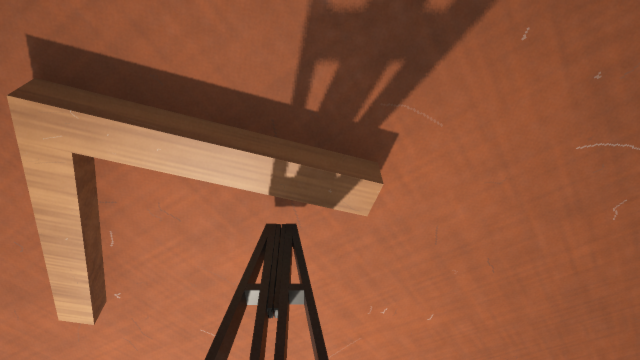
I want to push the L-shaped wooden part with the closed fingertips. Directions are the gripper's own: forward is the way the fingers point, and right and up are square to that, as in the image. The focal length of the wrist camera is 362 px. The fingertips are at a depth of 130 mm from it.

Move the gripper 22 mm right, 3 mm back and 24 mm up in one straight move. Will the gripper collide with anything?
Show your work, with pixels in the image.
Path of the gripper's tip: (281, 228) to (348, 180)
Height above the table: 7 mm to 11 mm
After 16 mm, a finger hits the L-shaped wooden part at (329, 207).
Answer: Yes
